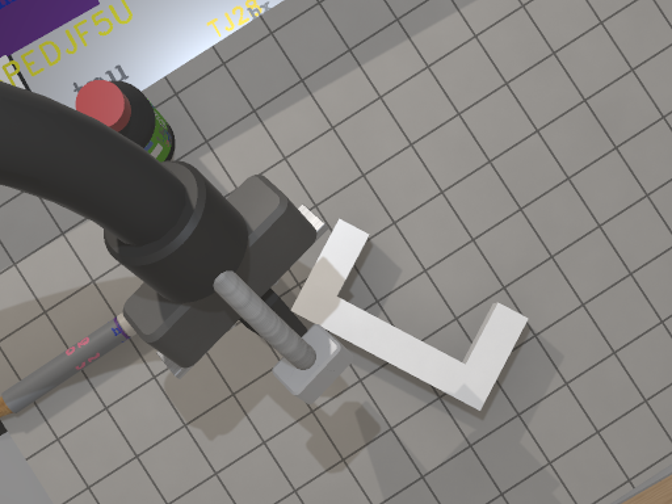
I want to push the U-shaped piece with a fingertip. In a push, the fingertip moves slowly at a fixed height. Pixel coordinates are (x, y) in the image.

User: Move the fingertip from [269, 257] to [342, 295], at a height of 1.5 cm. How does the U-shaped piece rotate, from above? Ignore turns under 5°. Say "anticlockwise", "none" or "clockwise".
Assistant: none
